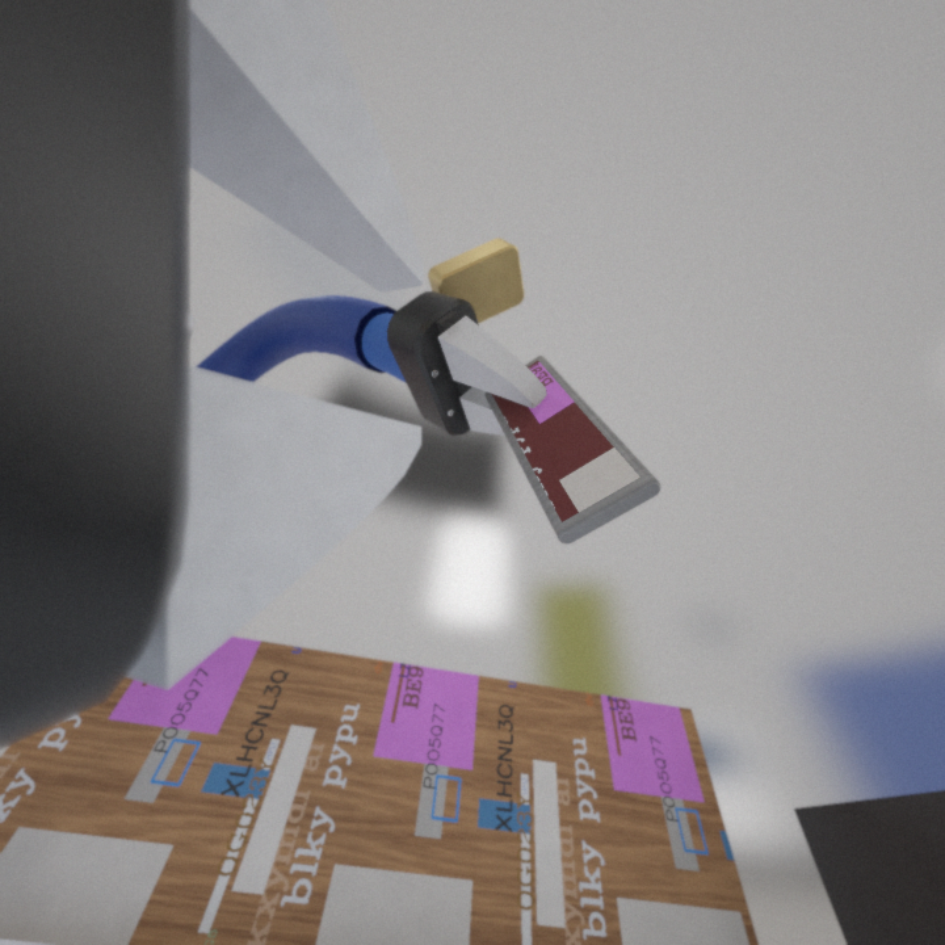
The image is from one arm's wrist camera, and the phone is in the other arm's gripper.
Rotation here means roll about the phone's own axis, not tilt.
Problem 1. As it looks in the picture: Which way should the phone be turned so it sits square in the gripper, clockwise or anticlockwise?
Clockwise
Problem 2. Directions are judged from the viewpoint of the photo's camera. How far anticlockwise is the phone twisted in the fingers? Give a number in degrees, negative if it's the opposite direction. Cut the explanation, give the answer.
16
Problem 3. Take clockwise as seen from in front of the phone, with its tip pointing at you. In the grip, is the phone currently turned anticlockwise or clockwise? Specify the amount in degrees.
Anticlockwise, 16 deg
